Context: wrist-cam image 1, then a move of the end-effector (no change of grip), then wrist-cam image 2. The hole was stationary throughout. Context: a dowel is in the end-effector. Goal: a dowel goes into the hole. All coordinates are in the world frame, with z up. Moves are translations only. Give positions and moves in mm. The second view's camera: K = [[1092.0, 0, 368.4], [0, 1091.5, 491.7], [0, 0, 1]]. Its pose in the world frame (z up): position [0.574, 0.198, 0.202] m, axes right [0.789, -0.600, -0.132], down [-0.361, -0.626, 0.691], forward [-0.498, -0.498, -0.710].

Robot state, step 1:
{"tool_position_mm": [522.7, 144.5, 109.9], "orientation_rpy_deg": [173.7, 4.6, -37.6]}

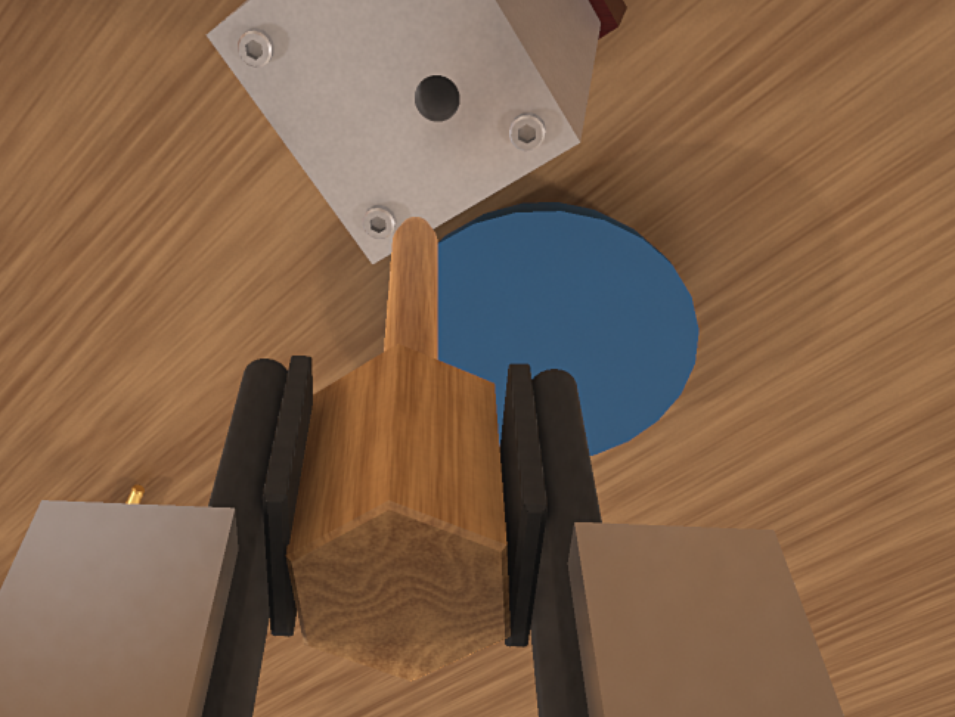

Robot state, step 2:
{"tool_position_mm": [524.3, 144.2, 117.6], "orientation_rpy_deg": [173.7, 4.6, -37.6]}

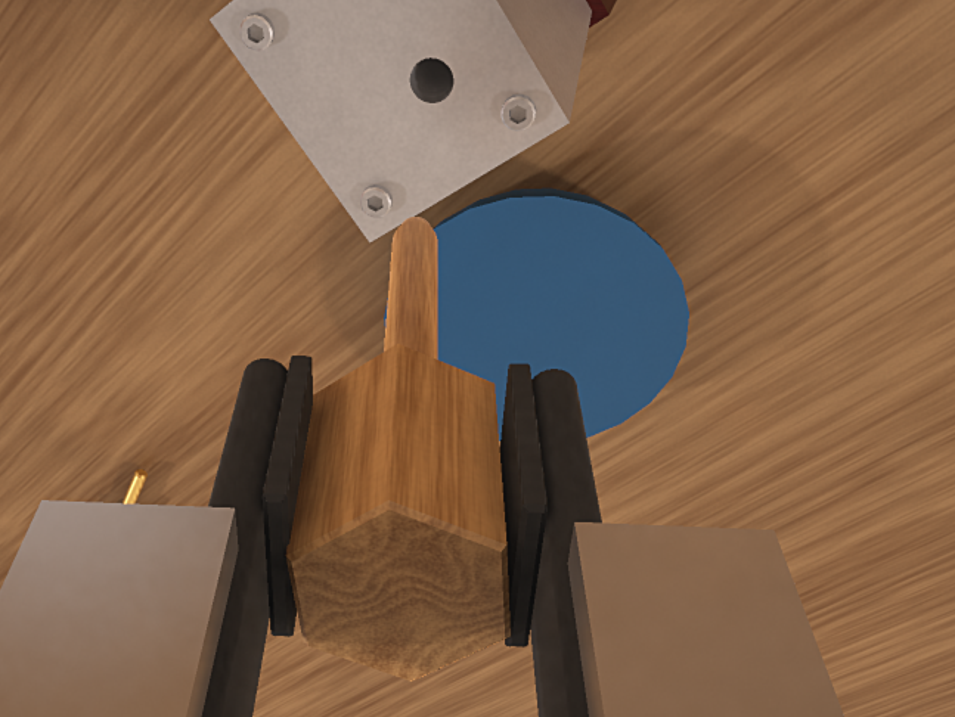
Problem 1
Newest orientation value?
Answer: [173.7, 4.6, -37.6]
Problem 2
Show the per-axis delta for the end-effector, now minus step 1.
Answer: [1.6, -0.3, 7.7]
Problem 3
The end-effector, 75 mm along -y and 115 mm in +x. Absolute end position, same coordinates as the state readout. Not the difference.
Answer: [639.3, 69.2, 117.6]
